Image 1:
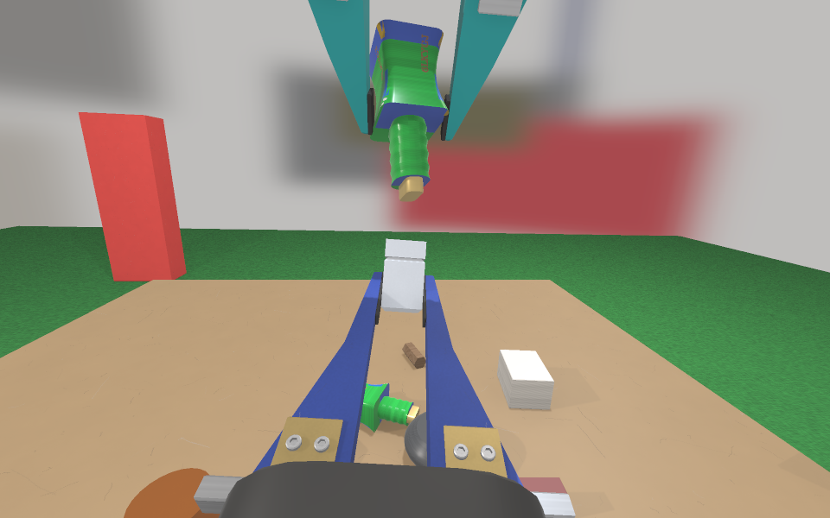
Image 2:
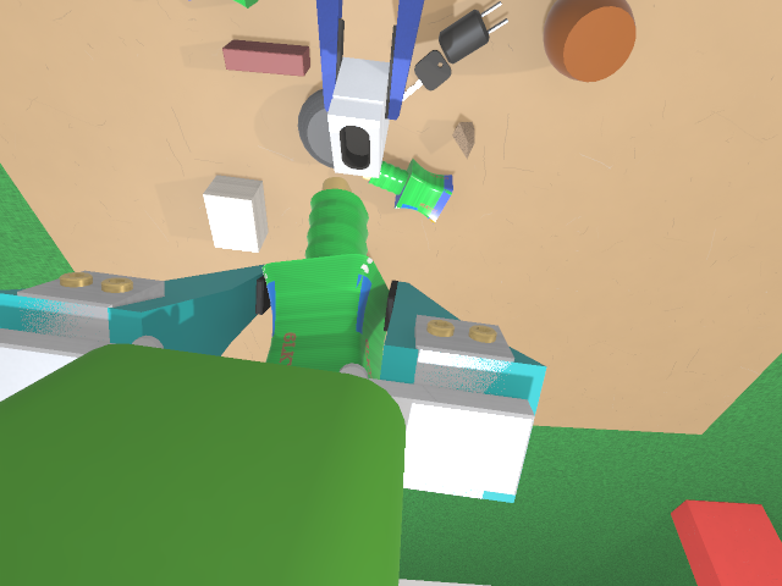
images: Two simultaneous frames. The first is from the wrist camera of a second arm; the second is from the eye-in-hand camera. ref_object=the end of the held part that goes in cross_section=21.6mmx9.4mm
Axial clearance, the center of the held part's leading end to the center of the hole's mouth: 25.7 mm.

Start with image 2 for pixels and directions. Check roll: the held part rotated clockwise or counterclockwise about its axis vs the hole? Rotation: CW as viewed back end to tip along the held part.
Counterclockwise
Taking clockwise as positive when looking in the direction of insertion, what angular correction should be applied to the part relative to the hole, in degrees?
15°
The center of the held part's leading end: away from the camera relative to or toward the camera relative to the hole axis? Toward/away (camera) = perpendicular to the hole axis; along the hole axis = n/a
Toward
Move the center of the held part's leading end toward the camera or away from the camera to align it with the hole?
Away
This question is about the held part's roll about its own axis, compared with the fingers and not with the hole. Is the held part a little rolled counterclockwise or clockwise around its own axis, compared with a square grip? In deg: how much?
Counterclockwise, 15°
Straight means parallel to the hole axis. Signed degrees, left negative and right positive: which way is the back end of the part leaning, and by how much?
+7°
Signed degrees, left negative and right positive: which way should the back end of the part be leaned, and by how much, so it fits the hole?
-7°
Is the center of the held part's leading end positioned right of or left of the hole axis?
Left
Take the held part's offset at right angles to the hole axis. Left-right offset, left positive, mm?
1.3 mm
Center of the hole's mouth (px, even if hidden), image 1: (406, 244)
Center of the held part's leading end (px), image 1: (411, 196)
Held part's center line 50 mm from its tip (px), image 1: (405, 108)
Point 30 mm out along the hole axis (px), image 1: (409, 190)
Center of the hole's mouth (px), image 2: (355, 148)
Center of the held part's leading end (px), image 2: (341, 194)
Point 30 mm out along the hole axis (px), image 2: (342, 208)
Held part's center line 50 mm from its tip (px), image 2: (333, 317)
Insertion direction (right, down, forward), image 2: [0.13, -0.89, 0.43]
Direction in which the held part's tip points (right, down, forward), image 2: [0.00, -0.90, 0.43]
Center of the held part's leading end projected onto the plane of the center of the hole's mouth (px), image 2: (352, 144)
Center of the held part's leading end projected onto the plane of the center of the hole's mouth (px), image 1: (407, 244)
